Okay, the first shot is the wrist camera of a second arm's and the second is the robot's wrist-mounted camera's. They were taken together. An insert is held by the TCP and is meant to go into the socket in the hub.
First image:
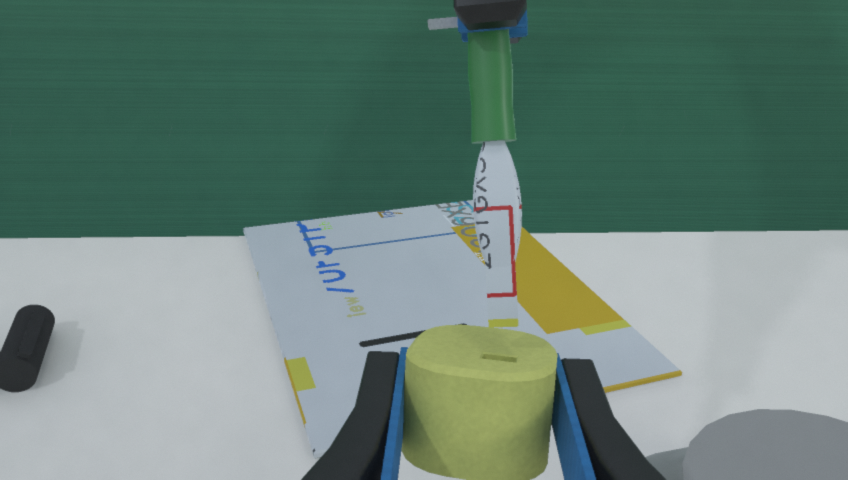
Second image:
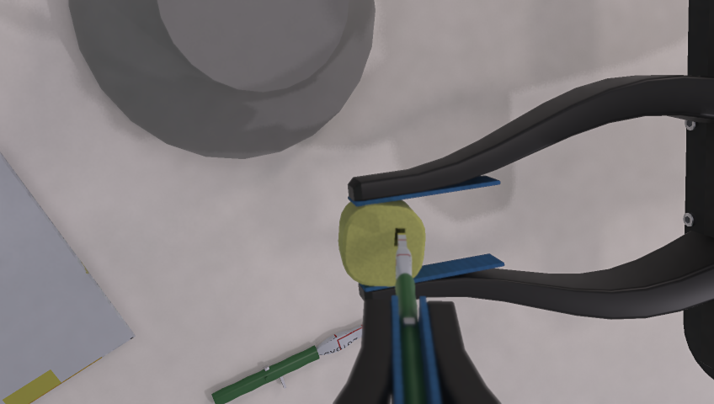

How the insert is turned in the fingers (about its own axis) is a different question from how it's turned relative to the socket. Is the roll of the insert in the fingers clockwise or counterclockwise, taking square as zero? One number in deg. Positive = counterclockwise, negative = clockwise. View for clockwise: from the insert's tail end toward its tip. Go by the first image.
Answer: 1

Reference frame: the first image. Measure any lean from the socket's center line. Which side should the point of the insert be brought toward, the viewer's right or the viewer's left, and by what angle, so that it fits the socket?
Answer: The viewer's left, 7°

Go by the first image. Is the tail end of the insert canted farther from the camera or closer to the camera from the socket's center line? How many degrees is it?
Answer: Farther, 8°

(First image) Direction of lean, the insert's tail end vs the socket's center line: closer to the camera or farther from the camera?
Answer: Farther
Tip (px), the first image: (503, 326)
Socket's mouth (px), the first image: (499, 357)
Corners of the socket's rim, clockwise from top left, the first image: (483, 352), (516, 356), (515, 361), (481, 357)
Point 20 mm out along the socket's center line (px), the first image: (509, 221)
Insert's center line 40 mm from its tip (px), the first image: (489, 47)
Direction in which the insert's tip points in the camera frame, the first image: [0.06, 1.00, 0.03]
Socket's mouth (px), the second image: (399, 237)
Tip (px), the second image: (401, 240)
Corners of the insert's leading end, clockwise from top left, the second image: (397, 233), (405, 233), (405, 248), (397, 248)
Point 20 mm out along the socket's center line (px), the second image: (413, 258)
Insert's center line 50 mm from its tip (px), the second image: (409, 343)
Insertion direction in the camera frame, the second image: [-0.10, -0.19, 0.98]
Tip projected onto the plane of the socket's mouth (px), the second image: (398, 236)
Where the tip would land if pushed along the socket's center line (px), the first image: (501, 356)
